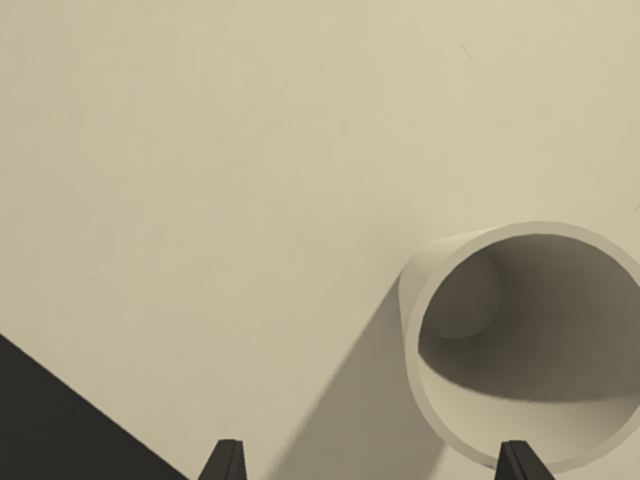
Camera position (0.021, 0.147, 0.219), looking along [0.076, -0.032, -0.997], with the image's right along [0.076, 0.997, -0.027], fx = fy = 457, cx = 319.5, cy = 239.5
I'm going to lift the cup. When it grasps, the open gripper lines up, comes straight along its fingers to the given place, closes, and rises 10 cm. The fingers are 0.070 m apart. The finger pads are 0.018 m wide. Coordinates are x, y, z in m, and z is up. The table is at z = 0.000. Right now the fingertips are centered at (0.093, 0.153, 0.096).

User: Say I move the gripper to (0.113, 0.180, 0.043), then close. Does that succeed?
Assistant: No

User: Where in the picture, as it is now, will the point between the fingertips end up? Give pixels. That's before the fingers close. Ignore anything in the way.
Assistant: (430, 430)

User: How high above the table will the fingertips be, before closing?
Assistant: 0.043 m

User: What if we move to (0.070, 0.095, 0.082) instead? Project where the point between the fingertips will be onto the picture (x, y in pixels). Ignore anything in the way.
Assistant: (175, 377)

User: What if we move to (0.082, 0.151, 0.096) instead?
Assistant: (360, 423)

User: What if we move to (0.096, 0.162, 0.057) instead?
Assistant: (388, 407)

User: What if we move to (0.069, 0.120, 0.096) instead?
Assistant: (247, 386)

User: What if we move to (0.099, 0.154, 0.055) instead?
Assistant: (366, 416)
